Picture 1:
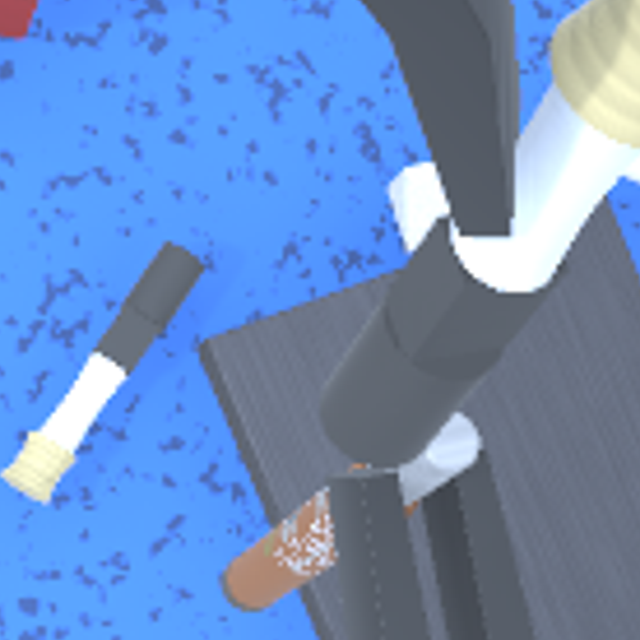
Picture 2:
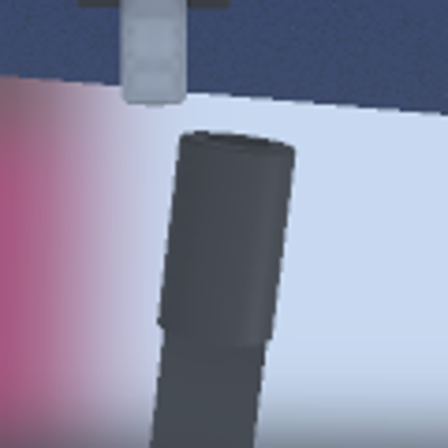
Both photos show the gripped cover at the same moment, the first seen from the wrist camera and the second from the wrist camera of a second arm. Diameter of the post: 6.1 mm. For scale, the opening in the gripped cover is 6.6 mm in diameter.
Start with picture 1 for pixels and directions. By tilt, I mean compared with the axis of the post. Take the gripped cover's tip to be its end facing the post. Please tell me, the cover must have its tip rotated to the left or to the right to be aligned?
To the right.

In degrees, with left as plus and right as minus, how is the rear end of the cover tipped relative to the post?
-3°

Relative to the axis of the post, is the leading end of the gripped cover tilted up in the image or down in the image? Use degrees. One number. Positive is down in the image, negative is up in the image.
12

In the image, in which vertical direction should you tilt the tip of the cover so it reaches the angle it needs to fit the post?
Up
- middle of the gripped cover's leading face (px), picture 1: (375, 416)
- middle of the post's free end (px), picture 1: (452, 439)
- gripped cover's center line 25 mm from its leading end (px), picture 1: (473, 285)
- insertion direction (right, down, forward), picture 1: [-0.40, 0.23, 0.88]
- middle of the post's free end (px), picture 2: (153, 103)
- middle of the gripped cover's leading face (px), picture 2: (238, 141)
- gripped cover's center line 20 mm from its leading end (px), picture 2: (213, 343)
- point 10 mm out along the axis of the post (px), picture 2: (152, 211)
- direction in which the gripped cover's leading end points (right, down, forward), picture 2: [0.12, -0.99, -0.11]
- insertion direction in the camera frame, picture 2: [0.00, -1.00, 0.08]
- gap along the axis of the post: 3 mm
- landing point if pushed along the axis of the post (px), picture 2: (238, 106)
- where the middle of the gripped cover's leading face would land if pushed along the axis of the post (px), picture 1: (365, 424)
